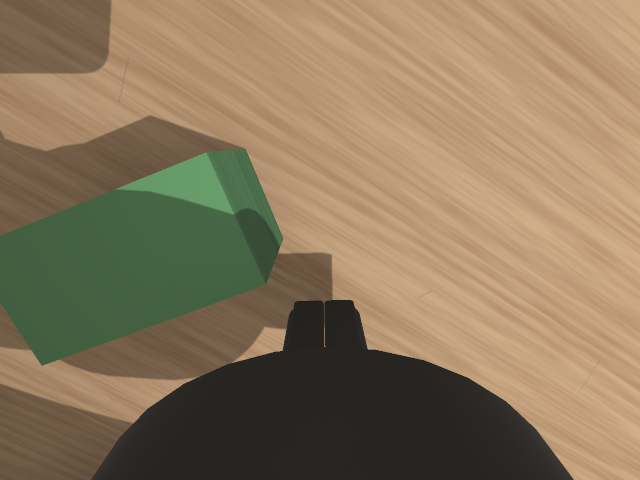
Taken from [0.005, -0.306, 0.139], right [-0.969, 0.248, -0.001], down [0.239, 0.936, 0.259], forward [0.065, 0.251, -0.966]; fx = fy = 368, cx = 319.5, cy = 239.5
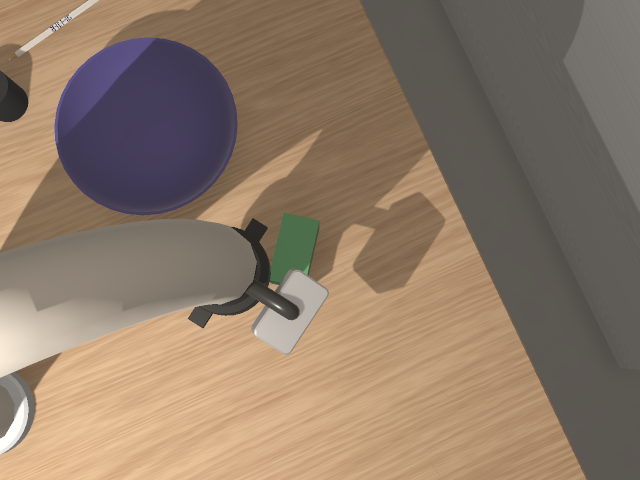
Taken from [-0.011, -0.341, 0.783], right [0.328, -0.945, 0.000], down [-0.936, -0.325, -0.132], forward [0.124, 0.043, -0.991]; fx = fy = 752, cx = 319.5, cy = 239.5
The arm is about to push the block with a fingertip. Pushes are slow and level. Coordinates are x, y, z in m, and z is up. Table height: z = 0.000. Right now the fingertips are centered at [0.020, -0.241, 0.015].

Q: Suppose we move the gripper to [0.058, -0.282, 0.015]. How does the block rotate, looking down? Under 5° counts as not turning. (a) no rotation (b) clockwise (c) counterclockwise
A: c
